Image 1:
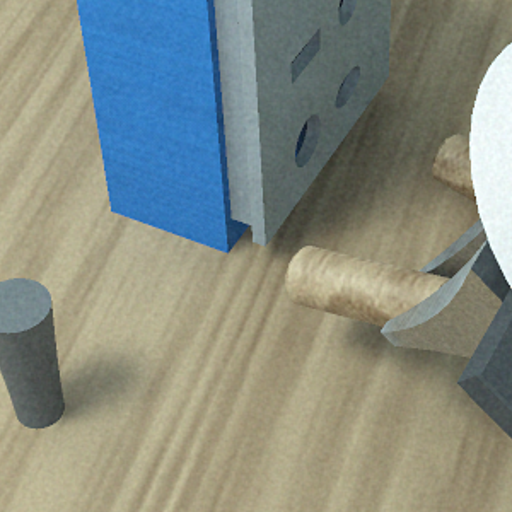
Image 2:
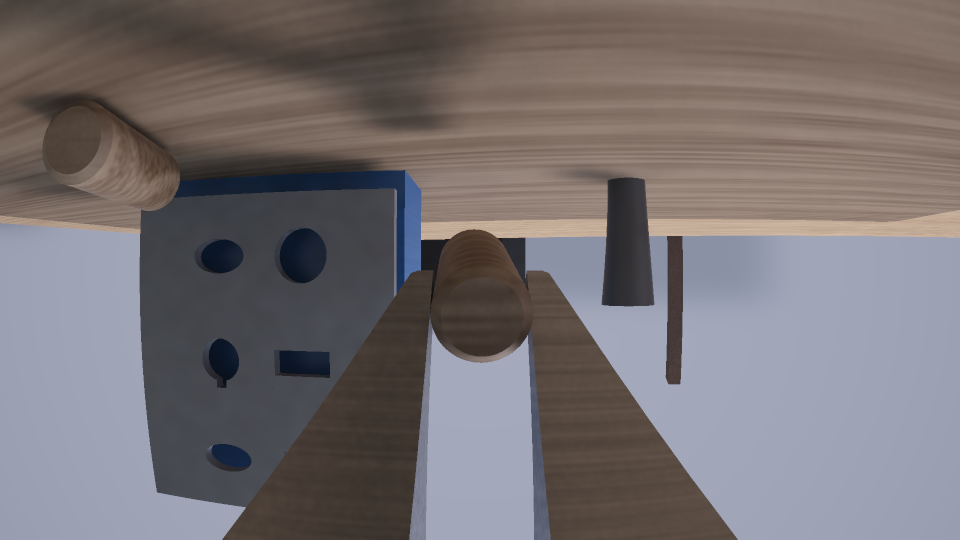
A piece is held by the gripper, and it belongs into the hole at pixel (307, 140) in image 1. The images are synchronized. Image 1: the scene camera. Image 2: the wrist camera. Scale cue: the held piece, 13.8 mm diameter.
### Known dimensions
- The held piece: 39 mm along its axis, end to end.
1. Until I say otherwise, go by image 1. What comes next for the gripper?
Tilt the piece's tail end 6° toward the bottom of the picture and 11° away from the viewer, pivoting on its tip. Move the piece 31 mm toward the top of the picture and 31 mm away from the viewer. Then push it straight in.
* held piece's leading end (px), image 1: [298, 273]
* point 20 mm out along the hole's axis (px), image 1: [379, 164]
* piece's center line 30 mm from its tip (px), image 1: [413, 302]
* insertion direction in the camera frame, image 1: [-0.90, -0.32, 0.29]
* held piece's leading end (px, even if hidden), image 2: [473, 262]
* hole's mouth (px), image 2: [300, 255]
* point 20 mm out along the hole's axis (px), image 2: [268, 251]
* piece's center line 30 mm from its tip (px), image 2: [479, 300]
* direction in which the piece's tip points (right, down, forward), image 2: [-0.04, -0.20, 0.98]
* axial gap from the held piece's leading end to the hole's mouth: 20 mm
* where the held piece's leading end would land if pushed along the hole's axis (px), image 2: [476, 264]
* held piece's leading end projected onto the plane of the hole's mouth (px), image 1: [222, 246]
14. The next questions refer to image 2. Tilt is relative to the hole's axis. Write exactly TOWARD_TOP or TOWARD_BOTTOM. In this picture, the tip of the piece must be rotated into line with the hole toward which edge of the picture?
TOWARD_BOTTOM
